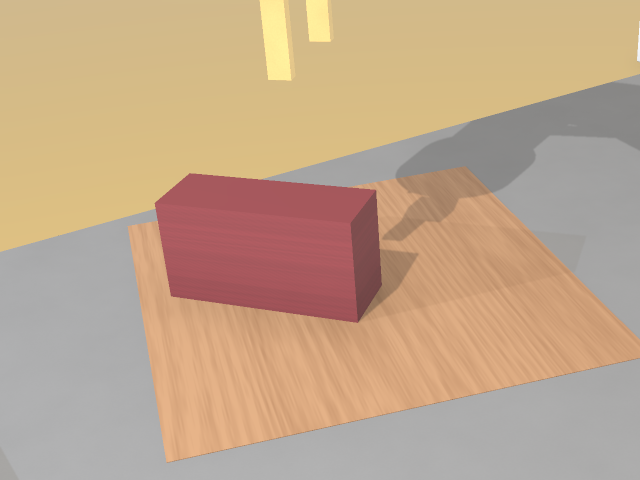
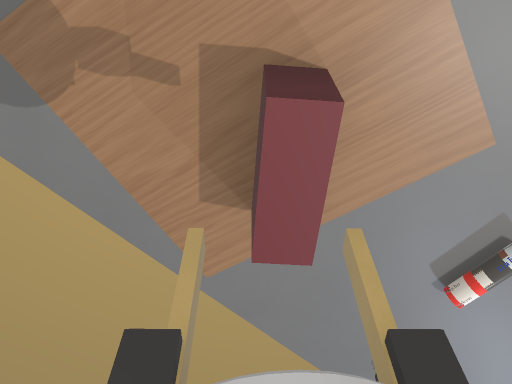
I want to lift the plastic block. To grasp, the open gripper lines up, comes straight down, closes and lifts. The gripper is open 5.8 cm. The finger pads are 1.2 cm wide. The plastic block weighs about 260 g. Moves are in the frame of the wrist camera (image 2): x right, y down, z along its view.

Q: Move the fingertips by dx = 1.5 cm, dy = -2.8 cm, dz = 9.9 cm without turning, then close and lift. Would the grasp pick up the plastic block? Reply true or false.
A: true
